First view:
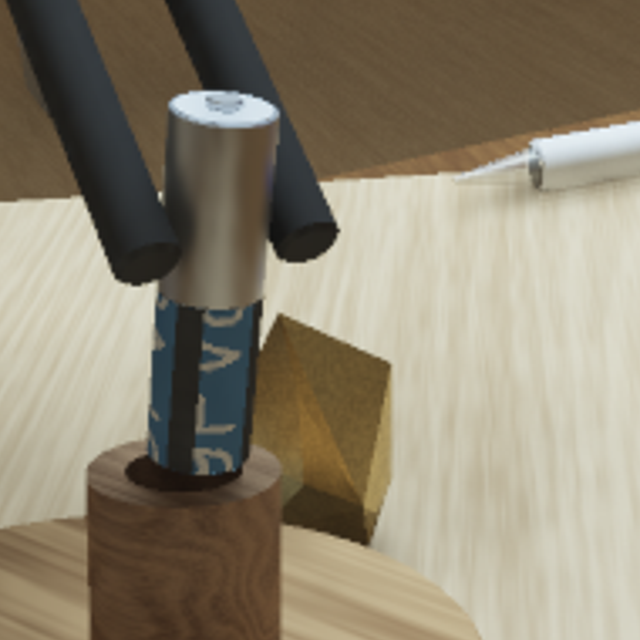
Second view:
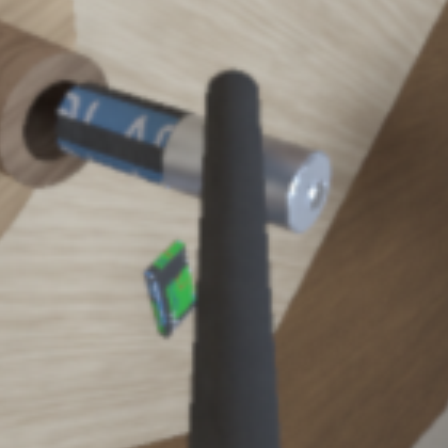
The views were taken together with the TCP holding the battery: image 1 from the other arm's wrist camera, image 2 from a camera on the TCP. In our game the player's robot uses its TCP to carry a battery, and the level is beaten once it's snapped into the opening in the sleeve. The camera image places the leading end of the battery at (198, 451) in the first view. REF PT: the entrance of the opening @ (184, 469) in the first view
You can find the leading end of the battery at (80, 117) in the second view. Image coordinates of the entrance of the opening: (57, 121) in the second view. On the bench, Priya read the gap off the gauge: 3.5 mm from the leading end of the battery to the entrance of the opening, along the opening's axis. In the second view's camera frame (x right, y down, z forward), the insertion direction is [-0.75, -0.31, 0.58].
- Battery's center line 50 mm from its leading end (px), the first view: (224, 106)
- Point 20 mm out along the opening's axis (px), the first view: (182, 333)
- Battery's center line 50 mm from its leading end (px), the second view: (311, 192)
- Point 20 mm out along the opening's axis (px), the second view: (130, 156)
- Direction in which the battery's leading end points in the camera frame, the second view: [-0.84, -0.24, 0.49]
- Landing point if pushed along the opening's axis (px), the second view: (68, 112)
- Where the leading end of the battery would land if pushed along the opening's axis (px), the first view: (198, 475)
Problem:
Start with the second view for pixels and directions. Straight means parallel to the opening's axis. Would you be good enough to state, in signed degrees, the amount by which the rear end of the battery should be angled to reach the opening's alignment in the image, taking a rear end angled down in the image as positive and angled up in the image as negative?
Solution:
+6°
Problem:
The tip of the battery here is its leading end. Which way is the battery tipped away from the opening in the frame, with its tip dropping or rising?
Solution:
dropping
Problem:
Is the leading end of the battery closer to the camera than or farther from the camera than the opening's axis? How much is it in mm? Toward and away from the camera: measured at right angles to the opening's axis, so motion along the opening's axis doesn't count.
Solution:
Farther, 1.6 mm
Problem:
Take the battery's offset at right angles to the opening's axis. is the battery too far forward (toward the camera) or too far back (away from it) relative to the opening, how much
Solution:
too far back, 1.6 mm
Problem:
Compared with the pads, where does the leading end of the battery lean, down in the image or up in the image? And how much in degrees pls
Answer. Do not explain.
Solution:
Down, 1 degree
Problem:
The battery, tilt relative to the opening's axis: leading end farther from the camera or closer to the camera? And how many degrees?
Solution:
Closer, 6 degrees
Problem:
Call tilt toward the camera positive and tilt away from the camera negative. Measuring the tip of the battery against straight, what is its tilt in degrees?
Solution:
+6°
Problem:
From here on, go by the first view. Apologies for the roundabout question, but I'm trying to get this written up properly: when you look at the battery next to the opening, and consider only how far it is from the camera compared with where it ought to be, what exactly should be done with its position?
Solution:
Move it farther from the camera
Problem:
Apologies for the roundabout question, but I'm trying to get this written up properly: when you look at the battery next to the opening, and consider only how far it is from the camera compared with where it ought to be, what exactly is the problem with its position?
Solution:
It's too close to the camera
